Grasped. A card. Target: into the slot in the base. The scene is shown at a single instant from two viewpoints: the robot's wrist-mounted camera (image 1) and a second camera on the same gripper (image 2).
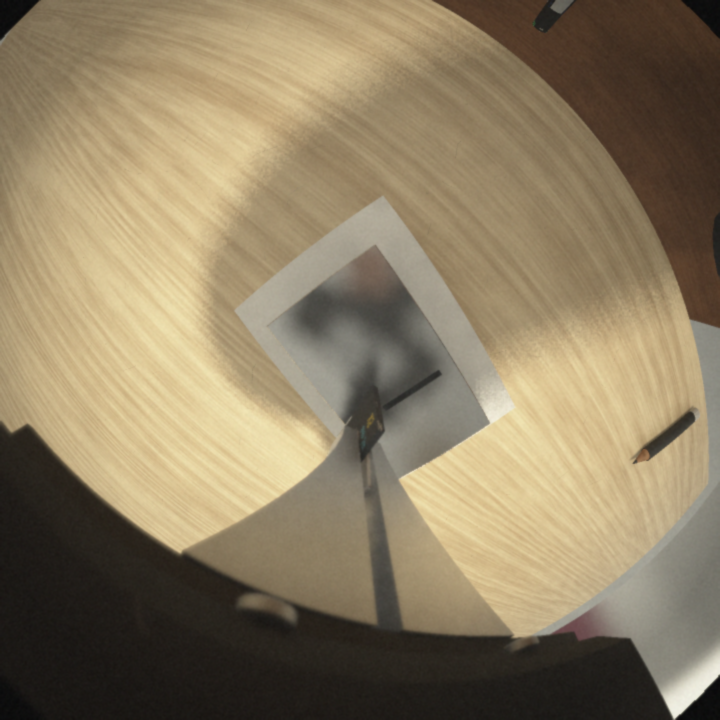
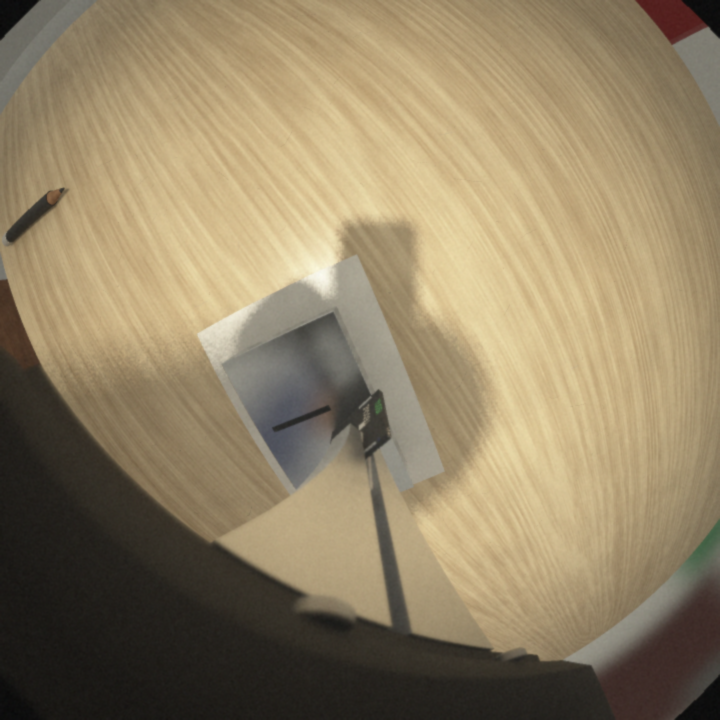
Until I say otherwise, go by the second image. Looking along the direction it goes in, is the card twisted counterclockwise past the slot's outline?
Yes.
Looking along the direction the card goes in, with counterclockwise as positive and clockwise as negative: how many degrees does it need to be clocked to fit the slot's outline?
-22.2°
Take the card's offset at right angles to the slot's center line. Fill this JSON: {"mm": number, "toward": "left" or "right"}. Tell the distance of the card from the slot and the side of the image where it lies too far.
{"mm": 19.9, "toward": "right"}
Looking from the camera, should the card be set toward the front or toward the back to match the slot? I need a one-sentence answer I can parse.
It should be set toward the back.
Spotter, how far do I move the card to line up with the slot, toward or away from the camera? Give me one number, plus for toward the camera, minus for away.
-6.9 mm
